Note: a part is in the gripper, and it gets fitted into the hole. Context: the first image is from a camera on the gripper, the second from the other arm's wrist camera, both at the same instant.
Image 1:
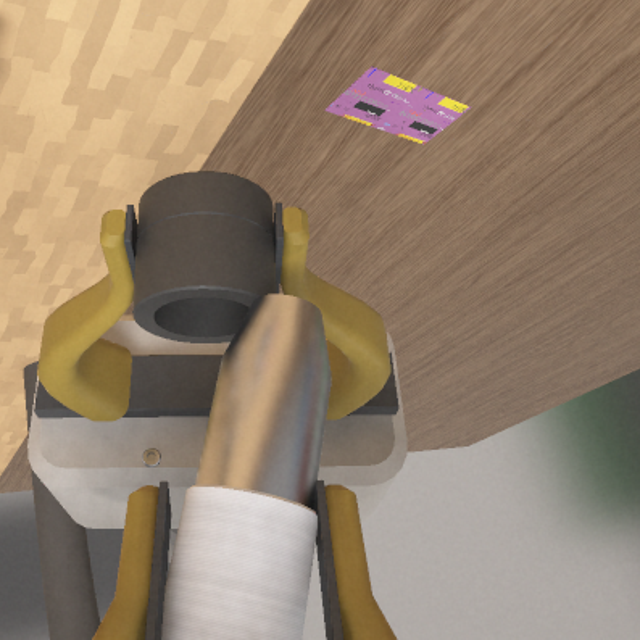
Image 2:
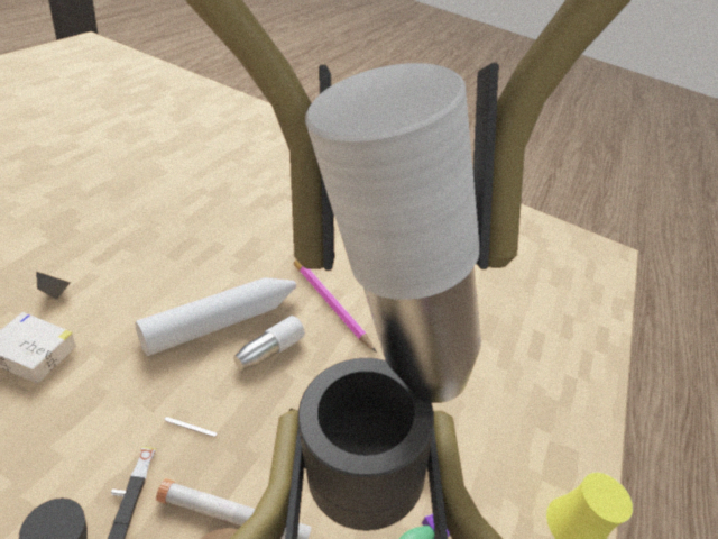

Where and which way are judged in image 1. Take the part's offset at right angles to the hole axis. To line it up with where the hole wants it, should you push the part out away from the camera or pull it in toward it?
Push out
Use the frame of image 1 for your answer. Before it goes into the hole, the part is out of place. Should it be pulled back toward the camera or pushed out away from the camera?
Pushed out
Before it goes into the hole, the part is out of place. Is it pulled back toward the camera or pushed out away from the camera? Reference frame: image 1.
Pulled back
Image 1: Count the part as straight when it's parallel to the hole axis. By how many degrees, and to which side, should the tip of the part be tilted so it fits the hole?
12° to the left
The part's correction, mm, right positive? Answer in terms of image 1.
-14.8 mm
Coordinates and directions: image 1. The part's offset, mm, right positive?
14.8 mm
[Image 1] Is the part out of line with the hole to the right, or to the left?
right
